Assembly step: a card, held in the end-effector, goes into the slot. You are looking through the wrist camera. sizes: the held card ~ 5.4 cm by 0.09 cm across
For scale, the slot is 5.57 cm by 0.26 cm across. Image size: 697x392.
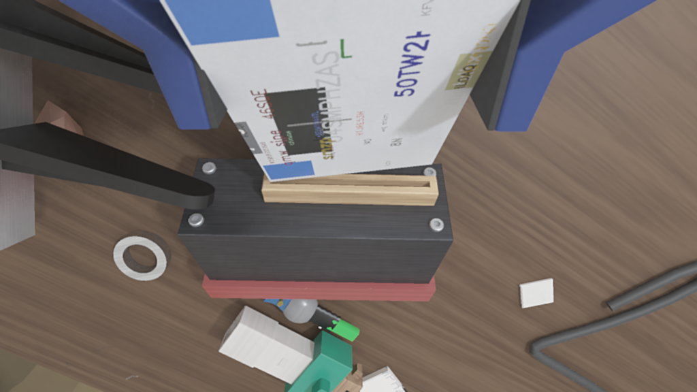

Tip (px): [351, 171]
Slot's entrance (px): [350, 182]
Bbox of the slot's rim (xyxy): [269, 177, 430, 187]
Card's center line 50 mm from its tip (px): [351, 89]
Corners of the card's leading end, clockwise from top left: [274, 179], [427, 162], [427, 164], [274, 181]
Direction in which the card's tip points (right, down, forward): [0.01, 0.29, 0.96]
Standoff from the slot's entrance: 6.8 mm
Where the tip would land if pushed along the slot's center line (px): [350, 183]
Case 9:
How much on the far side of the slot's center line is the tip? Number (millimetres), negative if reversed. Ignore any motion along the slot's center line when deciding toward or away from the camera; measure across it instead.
-0.5
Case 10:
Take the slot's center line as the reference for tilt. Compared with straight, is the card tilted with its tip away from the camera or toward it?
It's tilted with its tip away from the camera.
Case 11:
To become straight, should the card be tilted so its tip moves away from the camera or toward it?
It should be tilted so its tip moves toward the camera.
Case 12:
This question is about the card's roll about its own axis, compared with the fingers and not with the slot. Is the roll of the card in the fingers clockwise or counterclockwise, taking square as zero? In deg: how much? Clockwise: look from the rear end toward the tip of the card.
Counterclockwise, 7°
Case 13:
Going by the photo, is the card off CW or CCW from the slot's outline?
It's off 7° CCW.
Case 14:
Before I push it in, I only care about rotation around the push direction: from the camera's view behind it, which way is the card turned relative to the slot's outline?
Counterclockwise
